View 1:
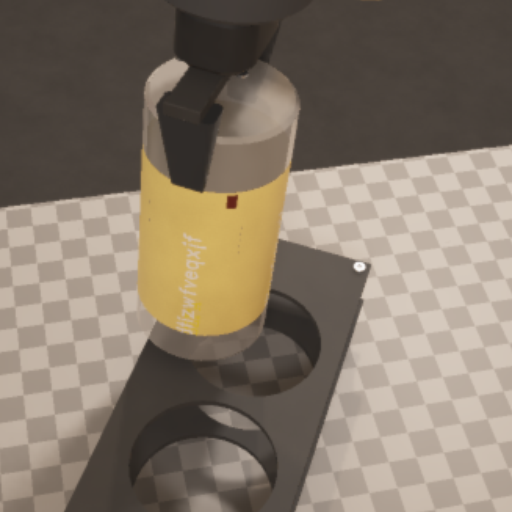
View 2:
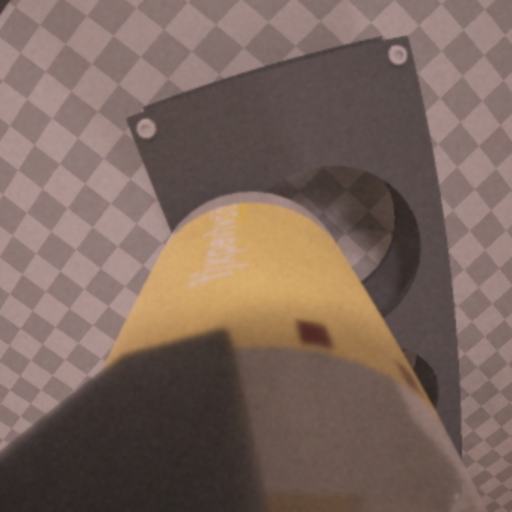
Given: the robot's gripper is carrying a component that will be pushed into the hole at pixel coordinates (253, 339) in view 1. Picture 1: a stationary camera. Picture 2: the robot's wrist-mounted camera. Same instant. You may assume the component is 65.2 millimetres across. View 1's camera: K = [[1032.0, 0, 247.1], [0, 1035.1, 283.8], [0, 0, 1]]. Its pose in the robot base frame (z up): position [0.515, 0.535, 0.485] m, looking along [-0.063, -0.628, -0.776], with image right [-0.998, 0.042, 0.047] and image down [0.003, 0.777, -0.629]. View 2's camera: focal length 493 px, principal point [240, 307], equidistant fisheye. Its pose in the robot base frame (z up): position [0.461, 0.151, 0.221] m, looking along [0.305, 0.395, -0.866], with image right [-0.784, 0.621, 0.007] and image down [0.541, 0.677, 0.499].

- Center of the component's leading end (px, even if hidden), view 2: [250, 282]
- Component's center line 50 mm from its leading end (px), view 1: [207, 242]
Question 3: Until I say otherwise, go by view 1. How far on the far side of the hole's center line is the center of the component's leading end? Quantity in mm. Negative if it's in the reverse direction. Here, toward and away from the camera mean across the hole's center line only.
10
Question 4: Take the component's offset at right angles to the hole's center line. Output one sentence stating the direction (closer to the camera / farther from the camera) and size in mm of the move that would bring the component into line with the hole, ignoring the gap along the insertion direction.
Move it 10 mm closer to the camera.
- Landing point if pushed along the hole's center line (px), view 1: [200, 320]
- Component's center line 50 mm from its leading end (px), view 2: [253, 350]
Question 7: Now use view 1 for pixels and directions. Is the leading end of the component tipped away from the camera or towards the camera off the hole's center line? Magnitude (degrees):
Towards, 6 deg
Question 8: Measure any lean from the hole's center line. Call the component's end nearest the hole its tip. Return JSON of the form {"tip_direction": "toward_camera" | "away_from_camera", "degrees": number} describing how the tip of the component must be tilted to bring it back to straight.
{"tip_direction": "away_from_camera", "degrees": 6}
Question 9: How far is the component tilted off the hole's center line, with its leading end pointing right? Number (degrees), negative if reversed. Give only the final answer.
-3
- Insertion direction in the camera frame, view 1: [-0.05, 0.63, 0.78]
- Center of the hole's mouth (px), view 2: [330, 259]
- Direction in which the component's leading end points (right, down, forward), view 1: [-0.10, 0.70, 0.71]
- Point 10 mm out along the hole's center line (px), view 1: [254, 327]
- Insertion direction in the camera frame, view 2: [-0.01, -0.50, 0.87]
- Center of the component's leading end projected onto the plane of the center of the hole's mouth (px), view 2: [250, 276]
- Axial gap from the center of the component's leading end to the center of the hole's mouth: 5 mm
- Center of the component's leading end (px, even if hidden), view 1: [200, 314]
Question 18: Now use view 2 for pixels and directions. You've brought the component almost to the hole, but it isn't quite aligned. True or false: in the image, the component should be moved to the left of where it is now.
False
